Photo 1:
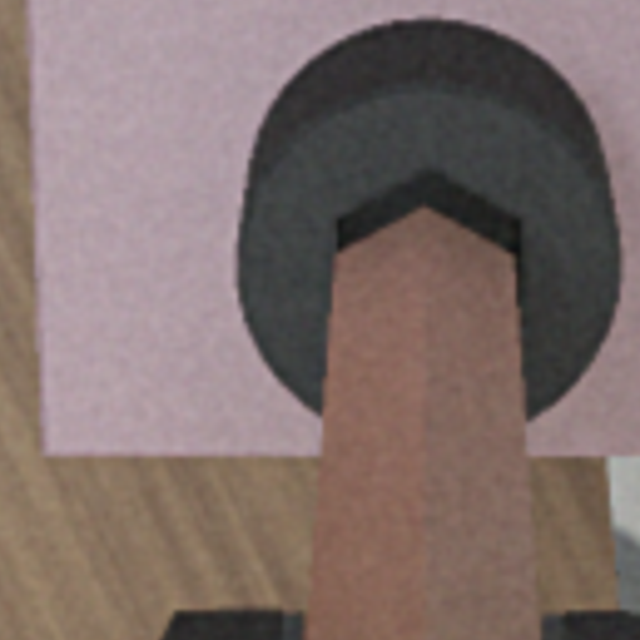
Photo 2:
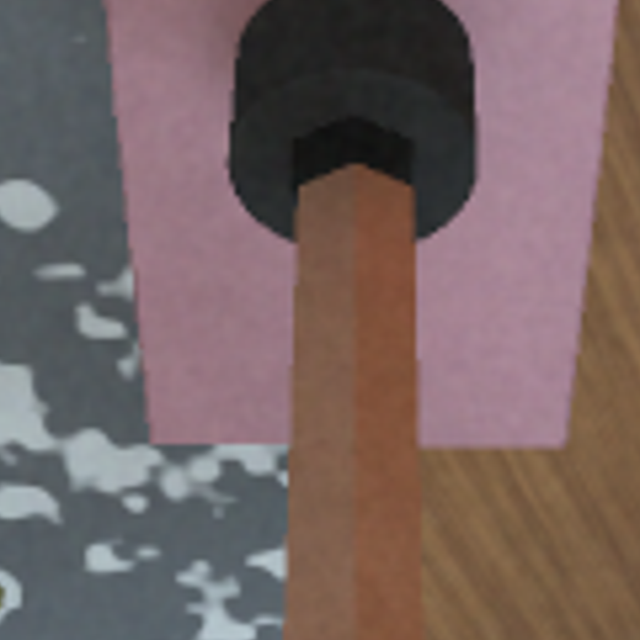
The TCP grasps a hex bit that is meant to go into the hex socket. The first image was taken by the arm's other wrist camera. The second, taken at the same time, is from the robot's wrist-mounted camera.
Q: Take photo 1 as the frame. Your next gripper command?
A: It's lined up and straight, so slide it straight in.
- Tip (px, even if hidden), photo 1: (424, 299)
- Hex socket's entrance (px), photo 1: (429, 271)
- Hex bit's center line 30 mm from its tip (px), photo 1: (423, 549)
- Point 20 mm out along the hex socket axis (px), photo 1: (431, 417)
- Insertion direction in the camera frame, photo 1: [-0.01, -0.33, 0.95]
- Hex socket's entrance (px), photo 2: (352, 168)
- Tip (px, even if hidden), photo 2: (355, 206)
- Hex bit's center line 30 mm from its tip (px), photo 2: (354, 518)
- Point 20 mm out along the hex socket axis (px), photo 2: (350, 359)
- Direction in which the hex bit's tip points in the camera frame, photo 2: [0.00, -0.77, 0.63]
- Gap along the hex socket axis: 4.2 mm
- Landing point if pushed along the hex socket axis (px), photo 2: (356, 169)
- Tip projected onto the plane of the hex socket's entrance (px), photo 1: (424, 271)
